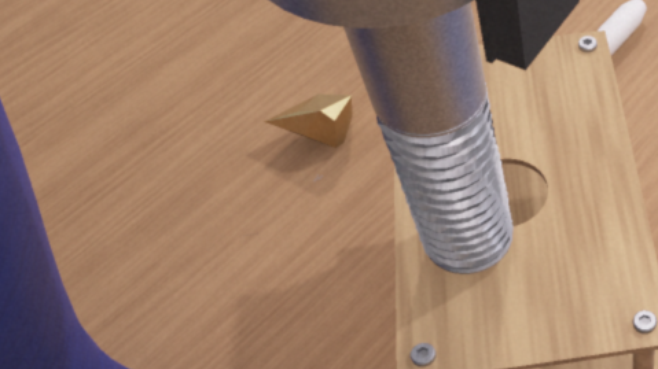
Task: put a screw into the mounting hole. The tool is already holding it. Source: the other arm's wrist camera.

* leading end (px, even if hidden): (468, 238)
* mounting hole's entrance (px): (503, 192)
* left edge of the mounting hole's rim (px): (460, 202)
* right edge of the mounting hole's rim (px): (547, 182)
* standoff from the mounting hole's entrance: 2 mm
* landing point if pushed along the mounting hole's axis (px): (470, 244)
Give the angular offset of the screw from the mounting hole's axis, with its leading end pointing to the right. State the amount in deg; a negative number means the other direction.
-1.0
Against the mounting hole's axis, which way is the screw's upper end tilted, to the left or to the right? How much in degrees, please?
1.0° right
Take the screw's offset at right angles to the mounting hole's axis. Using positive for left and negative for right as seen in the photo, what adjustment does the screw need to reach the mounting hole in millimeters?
-10 mm
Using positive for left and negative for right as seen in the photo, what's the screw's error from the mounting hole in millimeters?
+10 mm
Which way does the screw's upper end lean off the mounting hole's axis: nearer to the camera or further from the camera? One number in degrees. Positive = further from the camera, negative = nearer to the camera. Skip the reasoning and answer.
-1.7
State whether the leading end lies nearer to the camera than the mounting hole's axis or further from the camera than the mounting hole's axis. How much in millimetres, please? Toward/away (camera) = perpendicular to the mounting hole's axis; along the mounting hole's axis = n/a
12 mm nearer
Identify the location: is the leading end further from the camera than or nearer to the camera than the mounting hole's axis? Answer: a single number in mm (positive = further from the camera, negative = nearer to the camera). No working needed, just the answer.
-12
